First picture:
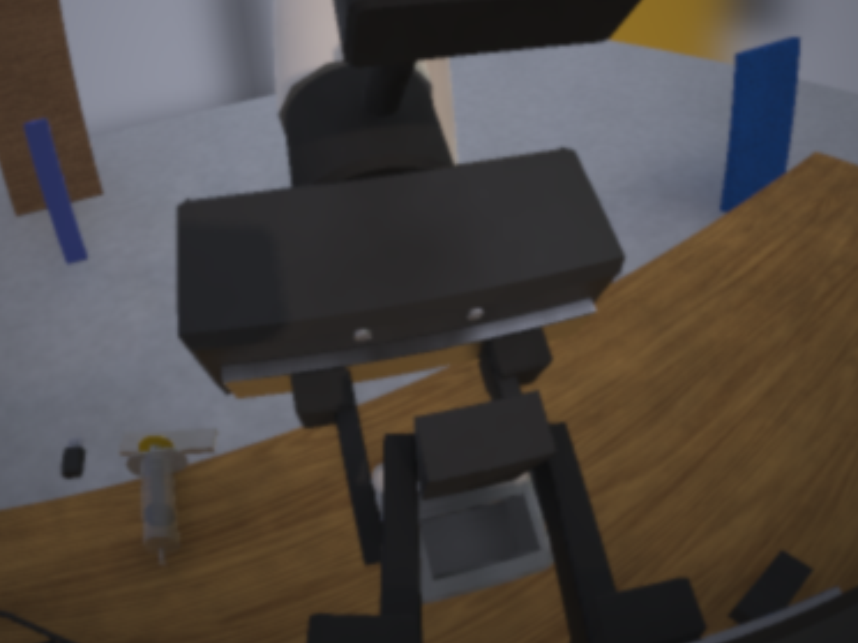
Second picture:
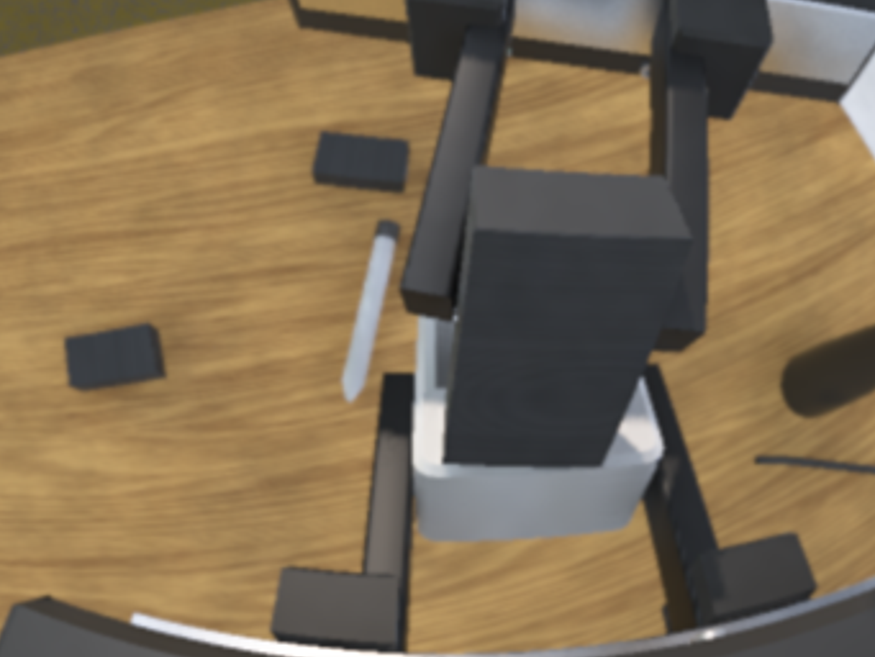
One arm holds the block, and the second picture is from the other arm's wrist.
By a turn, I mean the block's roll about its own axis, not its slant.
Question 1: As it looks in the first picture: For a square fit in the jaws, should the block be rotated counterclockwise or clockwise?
clockwise
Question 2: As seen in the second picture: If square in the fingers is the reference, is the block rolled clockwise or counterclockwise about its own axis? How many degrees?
9° counterclockwise
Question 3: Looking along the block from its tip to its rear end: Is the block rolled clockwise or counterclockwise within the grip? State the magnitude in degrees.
9° clockwise
